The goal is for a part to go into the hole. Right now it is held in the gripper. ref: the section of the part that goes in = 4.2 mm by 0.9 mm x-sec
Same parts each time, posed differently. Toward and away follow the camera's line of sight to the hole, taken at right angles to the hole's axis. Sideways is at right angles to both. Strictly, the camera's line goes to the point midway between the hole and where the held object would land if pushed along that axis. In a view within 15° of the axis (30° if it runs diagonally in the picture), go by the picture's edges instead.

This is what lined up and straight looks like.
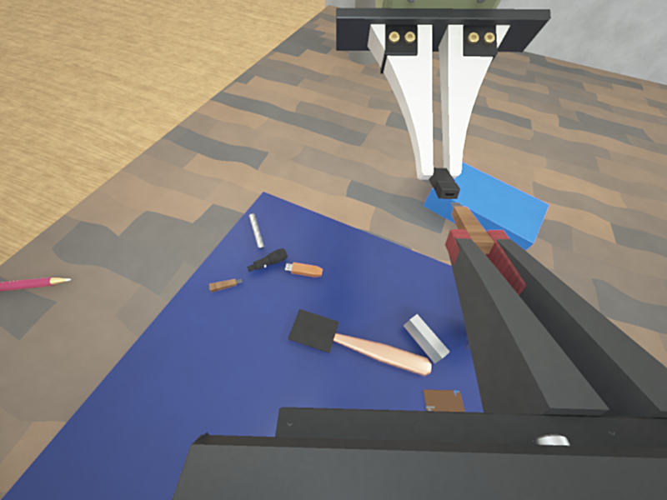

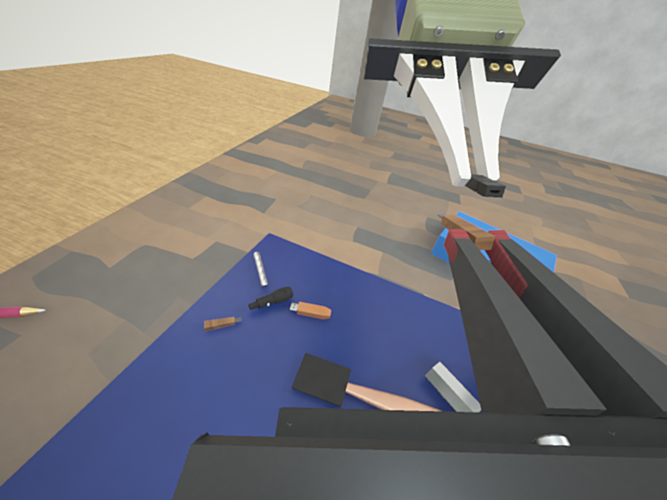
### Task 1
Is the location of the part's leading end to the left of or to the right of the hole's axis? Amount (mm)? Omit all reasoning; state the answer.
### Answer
21.7 mm left
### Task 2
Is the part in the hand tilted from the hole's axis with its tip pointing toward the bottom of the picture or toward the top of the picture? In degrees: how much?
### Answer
0 degrees
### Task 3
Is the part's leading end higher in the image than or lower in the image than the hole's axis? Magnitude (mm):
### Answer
10.6 mm lower
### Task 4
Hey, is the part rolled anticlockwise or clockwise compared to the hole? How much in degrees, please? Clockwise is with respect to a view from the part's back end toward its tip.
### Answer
2 degrees anticlockwise
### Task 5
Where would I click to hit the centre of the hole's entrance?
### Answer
(495, 191)
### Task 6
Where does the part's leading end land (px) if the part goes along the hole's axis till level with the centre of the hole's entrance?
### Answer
(440, 214)
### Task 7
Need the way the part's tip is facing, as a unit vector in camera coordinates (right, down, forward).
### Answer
[-0.16, -0.44, 0.89]

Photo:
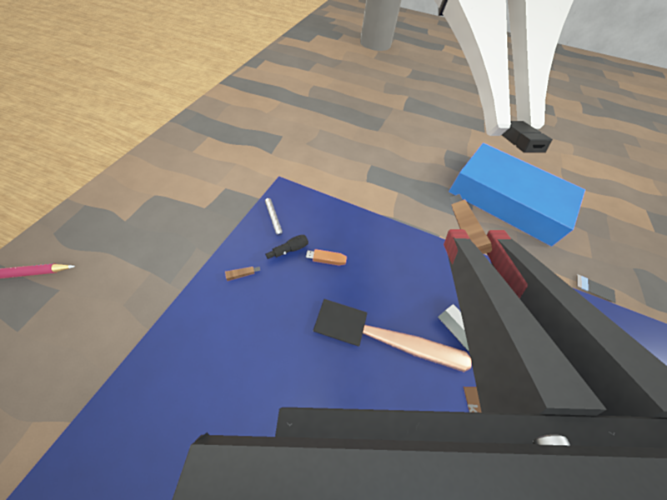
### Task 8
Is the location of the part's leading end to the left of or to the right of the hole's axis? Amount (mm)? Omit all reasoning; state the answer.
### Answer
33.1 mm left
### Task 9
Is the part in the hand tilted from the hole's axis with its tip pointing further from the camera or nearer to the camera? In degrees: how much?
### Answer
8 degrees nearer
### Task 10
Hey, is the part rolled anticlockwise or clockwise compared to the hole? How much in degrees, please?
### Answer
28 degrees anticlockwise
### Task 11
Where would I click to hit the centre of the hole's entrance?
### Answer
(538, 146)
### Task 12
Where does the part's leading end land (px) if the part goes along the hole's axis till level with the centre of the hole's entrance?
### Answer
(454, 196)
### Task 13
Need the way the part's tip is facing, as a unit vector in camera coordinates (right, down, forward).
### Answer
[-0.03, -0.76, 0.65]
